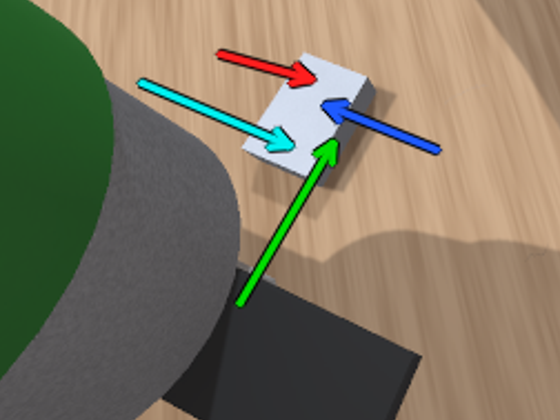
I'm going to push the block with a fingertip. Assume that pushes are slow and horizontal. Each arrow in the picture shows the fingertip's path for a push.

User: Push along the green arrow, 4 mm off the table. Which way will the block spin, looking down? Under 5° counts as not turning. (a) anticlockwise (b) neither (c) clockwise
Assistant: a
